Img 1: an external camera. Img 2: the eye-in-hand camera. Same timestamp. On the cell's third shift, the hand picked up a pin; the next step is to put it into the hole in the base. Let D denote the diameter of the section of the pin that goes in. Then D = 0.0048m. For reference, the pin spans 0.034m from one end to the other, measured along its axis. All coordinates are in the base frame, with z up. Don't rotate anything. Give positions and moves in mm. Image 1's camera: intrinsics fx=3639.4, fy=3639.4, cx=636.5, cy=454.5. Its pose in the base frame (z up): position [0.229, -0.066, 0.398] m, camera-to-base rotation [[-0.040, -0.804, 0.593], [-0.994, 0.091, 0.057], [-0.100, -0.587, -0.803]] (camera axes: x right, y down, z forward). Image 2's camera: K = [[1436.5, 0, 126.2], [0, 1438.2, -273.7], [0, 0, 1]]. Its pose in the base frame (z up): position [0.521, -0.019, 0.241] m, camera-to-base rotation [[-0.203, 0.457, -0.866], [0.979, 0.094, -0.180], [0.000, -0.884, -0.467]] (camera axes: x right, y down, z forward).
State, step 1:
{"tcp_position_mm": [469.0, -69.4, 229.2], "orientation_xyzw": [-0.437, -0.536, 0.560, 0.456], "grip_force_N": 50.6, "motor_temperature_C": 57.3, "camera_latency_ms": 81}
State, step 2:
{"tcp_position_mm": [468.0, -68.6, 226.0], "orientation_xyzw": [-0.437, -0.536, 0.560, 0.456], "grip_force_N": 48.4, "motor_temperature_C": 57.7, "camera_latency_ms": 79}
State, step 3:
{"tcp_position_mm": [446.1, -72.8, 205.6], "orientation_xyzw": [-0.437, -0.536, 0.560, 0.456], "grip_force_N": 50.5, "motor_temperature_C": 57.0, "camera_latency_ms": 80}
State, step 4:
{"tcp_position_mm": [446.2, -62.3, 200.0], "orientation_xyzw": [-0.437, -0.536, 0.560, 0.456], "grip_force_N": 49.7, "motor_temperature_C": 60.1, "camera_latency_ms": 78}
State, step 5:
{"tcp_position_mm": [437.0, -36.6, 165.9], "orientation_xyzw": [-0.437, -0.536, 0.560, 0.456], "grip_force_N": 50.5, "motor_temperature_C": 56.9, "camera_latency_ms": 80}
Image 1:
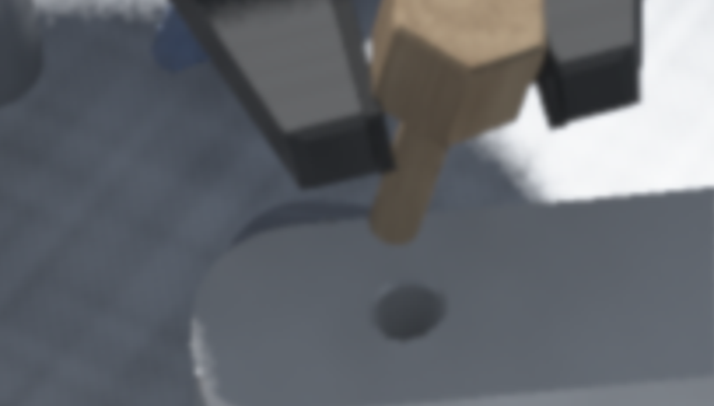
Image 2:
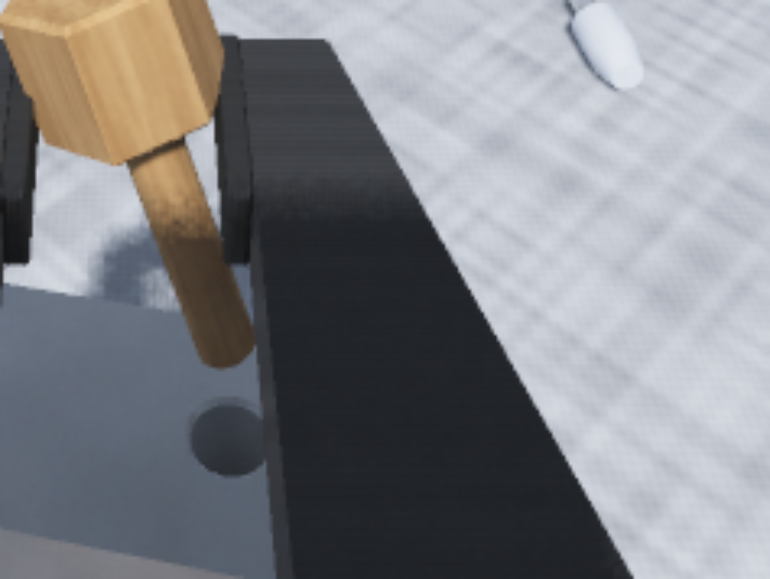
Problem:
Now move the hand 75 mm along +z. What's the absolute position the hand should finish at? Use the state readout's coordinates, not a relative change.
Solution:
[437.0, -36.6, 240.9]
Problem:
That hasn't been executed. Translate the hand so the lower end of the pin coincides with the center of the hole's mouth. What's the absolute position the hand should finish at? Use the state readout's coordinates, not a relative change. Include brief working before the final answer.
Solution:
Now at [437.0, -36.6, 165.9]
Move by [-0.7, 0.4, -11.3]
x: 437.0 - 0.7 = 436.3
y: -36.6 + 0.4 = -36.2
z: 165.9 - 11.3 = 154.6
Answer: [436.3, -36.2, 154.6]
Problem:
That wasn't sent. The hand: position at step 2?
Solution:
[468.0, -68.6, 226.0]
